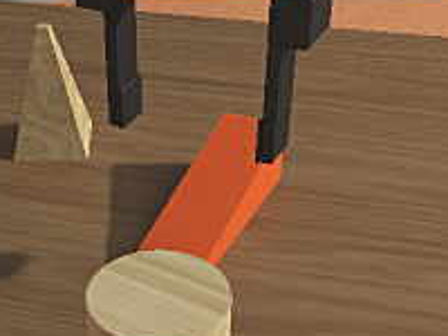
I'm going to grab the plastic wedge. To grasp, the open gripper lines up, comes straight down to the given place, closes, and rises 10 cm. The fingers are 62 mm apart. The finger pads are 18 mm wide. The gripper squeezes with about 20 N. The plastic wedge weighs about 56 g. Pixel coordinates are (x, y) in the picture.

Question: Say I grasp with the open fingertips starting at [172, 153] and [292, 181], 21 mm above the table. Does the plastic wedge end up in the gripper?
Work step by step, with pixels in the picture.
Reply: Way in: clear.
The fingers overlap it by 5 mm from their tips.
Width at the pads: 32 mm
Once gripped, the pads press on it head-on.
Weight: about 56 g
Center of mass: [219, 194], 10 mm horizontally from the middle of where it's gripped
The pads can hold that.
Answer: Yes
